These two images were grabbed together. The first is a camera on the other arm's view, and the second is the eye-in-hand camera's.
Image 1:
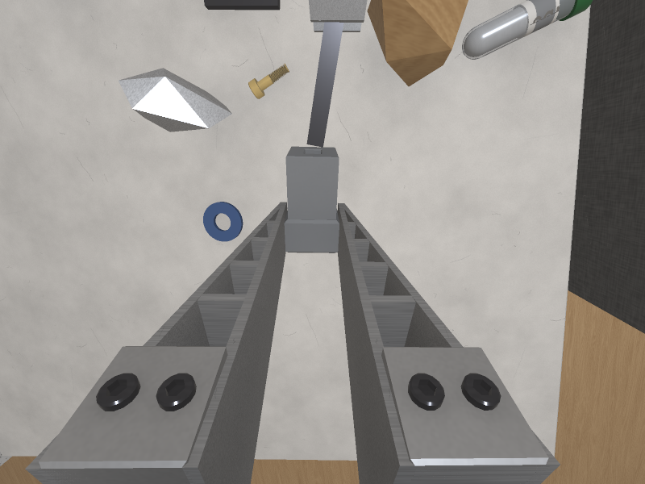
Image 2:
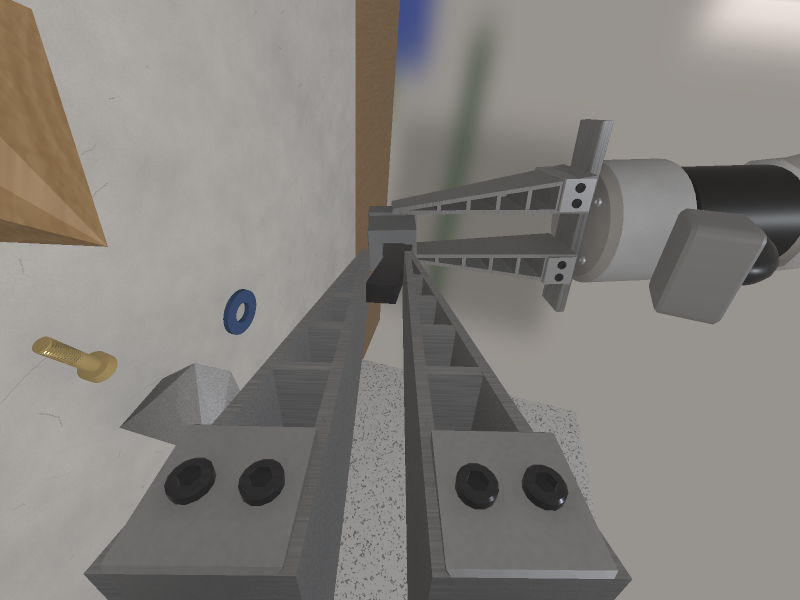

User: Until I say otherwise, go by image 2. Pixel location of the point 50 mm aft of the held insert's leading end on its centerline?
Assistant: [386, 281]
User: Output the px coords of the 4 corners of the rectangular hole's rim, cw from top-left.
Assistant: [381, 244], [402, 243], [403, 256], [382, 256]
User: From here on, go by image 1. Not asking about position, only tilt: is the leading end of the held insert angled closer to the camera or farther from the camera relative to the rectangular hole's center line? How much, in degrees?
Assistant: Closer, 7 degrees
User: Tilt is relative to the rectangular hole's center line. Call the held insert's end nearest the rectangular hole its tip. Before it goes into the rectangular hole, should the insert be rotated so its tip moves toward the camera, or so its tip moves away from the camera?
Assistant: It should be rotated so its tip moves away from the camera.
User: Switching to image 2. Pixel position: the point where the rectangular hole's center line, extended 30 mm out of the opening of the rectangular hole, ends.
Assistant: [391, 275]
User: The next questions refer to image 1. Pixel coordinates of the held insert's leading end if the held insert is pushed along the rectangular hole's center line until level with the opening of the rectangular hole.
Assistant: [315, 153]
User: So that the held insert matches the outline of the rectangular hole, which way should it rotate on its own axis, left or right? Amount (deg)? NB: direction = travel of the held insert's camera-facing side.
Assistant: Right, 2 degrees
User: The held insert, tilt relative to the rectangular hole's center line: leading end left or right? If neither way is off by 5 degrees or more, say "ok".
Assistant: Left
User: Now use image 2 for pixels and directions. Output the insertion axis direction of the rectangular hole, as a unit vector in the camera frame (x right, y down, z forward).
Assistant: [-0.01, -0.50, 0.87]
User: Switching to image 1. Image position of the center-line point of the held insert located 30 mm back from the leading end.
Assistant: [328, 61]
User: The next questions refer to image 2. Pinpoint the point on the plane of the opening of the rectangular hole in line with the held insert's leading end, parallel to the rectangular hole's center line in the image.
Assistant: [402, 248]
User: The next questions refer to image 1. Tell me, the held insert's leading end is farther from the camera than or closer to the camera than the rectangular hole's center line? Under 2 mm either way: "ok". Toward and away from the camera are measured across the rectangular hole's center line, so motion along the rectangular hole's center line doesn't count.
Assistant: Closer
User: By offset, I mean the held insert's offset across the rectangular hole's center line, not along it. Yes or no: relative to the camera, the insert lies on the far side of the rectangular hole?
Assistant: No
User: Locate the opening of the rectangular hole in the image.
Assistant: [312, 151]
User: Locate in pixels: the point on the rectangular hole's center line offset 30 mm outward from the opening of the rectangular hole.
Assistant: [313, 69]
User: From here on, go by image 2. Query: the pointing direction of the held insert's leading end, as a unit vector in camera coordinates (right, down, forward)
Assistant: [0.12, -0.36, 0.92]
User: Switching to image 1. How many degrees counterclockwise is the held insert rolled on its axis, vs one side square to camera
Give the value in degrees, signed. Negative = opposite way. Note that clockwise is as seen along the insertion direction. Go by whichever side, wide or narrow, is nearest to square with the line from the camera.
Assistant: -1
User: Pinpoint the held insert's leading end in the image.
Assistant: [315, 145]
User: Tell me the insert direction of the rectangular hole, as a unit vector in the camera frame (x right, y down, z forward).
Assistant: [-0.02, 0.88, 0.47]
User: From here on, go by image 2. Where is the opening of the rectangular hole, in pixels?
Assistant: [392, 250]
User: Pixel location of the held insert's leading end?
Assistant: [402, 250]
